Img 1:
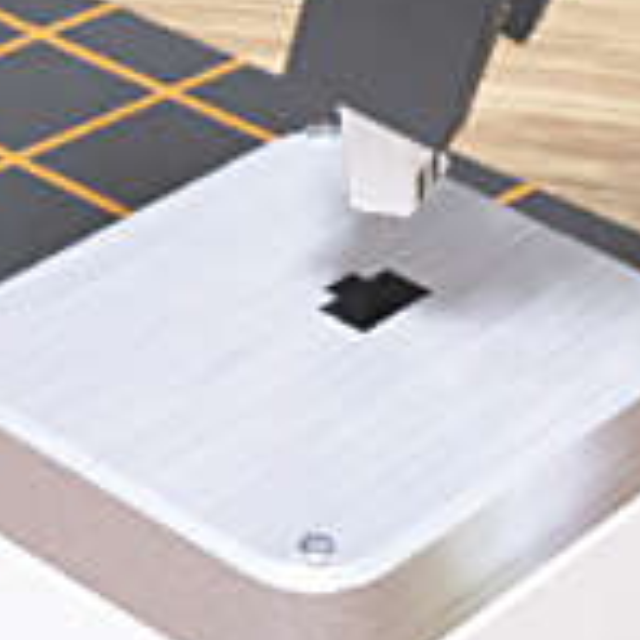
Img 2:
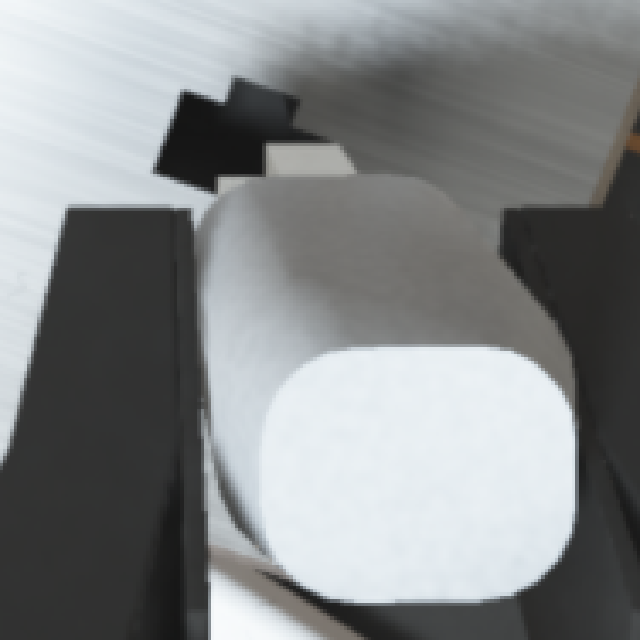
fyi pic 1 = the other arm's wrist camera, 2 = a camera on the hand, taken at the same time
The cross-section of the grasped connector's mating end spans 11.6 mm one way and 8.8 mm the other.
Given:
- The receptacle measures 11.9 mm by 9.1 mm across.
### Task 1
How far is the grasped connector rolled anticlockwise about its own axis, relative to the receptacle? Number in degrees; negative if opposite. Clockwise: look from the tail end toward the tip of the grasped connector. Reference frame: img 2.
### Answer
19.7
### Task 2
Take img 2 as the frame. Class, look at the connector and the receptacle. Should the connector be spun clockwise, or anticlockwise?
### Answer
clockwise
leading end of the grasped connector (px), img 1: (399,190)
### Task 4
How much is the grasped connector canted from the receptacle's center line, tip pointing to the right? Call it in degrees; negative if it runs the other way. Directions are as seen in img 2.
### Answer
-3.0
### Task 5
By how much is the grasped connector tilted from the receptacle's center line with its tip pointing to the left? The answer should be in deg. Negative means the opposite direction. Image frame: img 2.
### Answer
3.0
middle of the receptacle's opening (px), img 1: (375,300)
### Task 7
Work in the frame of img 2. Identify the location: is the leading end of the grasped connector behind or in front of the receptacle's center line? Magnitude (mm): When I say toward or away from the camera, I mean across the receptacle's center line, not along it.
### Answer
behind, 1 mm
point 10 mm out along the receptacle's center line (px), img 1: (380,221)
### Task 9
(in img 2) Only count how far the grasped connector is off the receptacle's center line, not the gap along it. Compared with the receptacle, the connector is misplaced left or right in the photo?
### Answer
Right
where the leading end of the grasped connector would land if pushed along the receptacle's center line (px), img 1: (393,286)
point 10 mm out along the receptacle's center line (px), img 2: (249,201)
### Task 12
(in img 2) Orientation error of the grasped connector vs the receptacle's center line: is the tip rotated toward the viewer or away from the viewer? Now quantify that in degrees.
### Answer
away, 4.8°
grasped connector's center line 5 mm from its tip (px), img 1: (398,147)
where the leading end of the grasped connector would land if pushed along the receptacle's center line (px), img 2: (287,167)
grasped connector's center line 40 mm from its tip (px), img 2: (405,445)
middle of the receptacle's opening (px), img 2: (241,156)
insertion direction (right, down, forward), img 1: [-0.07, 0.74, 0.66]
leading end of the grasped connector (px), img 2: (301,224)
